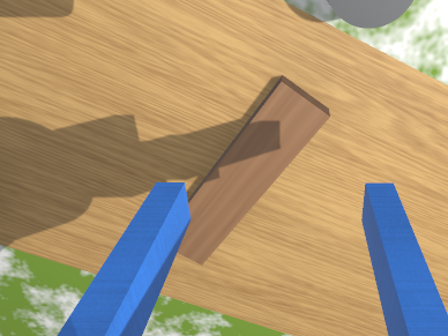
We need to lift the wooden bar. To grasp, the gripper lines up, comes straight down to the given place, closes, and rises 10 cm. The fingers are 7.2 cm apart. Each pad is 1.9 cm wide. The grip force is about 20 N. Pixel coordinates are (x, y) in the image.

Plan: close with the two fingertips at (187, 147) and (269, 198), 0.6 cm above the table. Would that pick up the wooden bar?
Yes.
